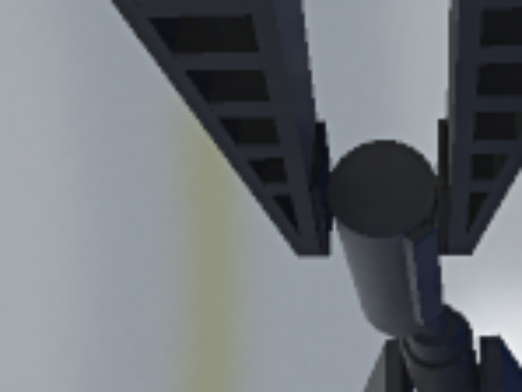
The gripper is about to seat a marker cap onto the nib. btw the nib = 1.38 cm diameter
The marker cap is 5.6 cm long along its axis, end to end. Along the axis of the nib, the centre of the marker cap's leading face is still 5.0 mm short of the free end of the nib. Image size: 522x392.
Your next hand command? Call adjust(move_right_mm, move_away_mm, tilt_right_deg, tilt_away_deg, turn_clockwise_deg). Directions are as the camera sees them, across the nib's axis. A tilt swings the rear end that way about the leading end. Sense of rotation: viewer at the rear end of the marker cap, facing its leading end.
adjust(5.6, -3.3, -2, 9, 0)
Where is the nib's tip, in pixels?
(430, 313)
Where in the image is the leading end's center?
(401, 298)
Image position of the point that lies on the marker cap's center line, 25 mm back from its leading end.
(394, 256)
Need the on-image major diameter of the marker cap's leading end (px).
82
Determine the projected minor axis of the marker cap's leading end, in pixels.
77
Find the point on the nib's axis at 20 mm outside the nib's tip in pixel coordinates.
(420, 272)
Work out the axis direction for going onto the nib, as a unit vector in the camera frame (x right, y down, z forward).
[0.16, 0.51, 0.85]
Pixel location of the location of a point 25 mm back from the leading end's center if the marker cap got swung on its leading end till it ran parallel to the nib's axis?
(385, 242)
